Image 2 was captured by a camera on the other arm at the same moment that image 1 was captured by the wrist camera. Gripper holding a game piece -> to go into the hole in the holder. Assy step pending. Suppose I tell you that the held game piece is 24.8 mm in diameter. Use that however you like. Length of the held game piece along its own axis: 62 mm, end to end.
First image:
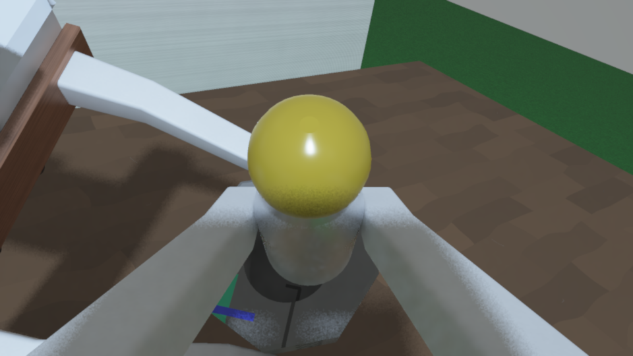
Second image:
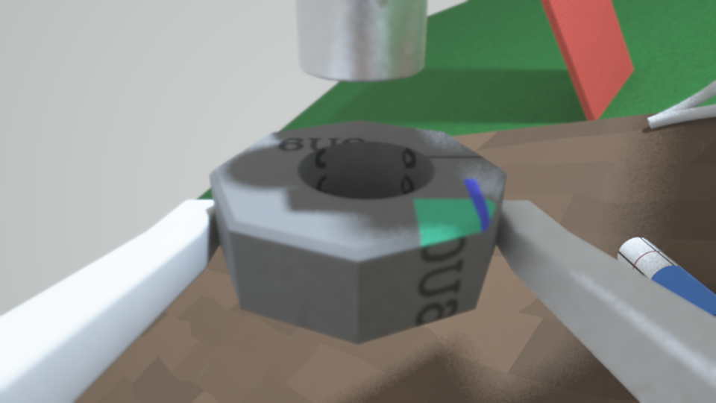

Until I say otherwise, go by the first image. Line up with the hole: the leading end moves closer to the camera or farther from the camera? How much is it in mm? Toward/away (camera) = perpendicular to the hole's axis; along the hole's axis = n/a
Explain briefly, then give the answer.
The first image: leading end at [309, 242], hole at [287, 258]
The second image: leading end at [361, 66], hole at [366, 167]
Let g be the gap along the axis, d the offset away from the first image's camera, and s the offset to the right in the first image
s ≈ 7.0 mm
In the first image it looks 3.3 mm out along the axis: 0.26 g + 0.96 d - 0.09 s = 3.3
In the second image it looks 20.1 mm out along the axis: 0.91 g - 0.13 d + 0.4 s = 20.1
Solving: g = 18.9 mm, d = -1.0 mm
=> 1.0 mm farther
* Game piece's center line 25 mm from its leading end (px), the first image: [309, 210]
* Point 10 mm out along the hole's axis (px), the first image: [285, 249]
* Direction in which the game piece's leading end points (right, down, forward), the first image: [-0.02, 0.43, 0.90]
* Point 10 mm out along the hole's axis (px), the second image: [366, 120]
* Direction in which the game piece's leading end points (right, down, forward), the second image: [0.00, 0.88, 0.48]
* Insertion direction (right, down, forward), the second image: [0.00, 0.88, 0.48]
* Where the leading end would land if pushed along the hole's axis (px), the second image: [361, 153]
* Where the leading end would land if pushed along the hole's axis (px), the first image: [309, 259]
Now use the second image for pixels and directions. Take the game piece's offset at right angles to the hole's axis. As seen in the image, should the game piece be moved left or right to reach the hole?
Right
